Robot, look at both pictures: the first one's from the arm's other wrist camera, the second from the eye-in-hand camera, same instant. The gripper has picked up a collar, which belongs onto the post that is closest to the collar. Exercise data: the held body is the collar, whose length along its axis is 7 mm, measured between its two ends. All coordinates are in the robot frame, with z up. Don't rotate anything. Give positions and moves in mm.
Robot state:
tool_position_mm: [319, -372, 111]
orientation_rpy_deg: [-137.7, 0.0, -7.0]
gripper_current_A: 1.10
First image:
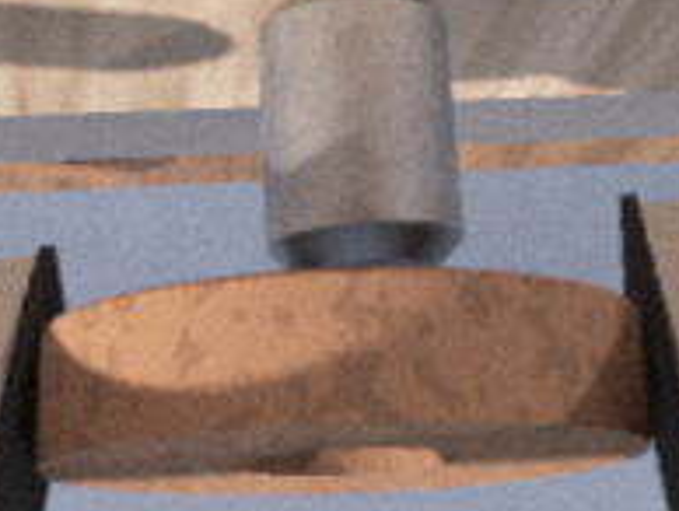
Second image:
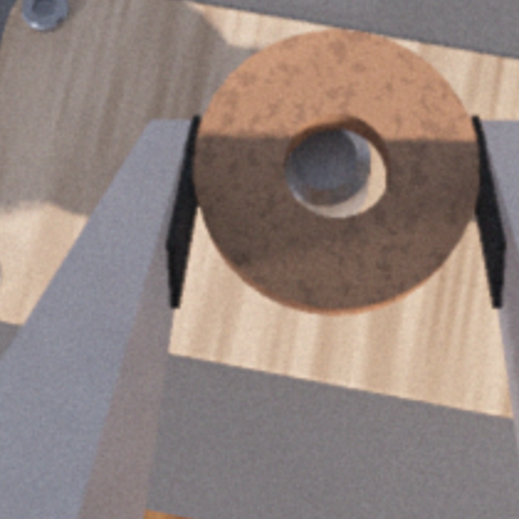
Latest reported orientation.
[-137.7, 0.0, -7.0]
